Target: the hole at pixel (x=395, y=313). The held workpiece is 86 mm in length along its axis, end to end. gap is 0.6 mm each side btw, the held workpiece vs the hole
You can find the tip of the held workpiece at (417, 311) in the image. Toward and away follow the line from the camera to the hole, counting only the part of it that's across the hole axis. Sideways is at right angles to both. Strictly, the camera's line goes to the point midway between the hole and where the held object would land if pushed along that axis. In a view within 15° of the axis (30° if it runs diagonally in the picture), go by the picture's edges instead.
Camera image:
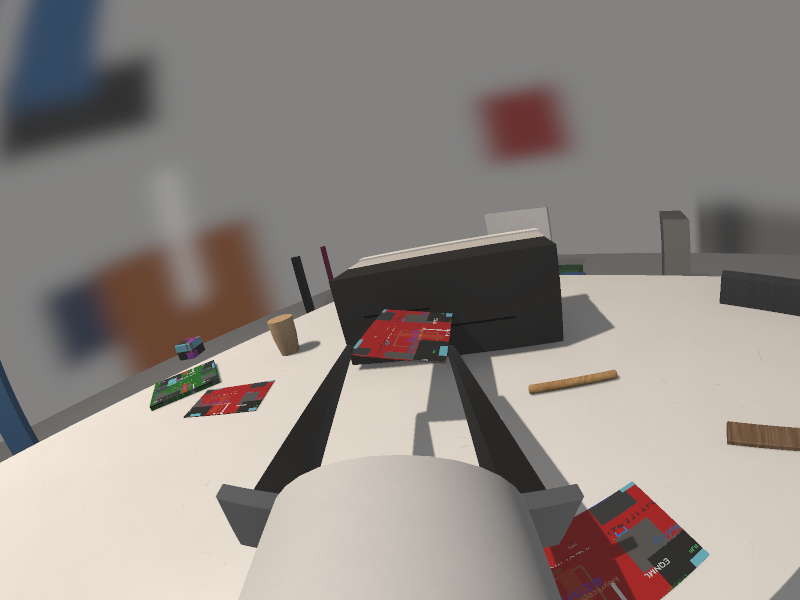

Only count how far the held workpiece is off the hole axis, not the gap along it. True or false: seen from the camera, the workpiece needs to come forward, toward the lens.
False

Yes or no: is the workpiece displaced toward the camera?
Yes

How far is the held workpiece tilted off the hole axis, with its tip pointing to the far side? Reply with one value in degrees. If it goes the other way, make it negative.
3

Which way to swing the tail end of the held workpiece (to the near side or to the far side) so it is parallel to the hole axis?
far side
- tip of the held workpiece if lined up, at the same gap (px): (395, 313)

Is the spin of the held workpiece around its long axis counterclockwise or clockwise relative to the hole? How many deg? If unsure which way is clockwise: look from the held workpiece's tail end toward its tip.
12° clockwise

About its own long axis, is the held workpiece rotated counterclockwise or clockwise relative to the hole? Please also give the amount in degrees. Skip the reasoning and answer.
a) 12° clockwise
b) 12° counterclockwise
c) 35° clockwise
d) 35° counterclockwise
a
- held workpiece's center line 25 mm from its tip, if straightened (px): (411, 323)
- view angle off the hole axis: 25°
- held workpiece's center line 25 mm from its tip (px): (412, 322)
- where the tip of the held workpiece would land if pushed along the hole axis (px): (418, 311)
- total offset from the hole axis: 18.2 mm
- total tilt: 3°
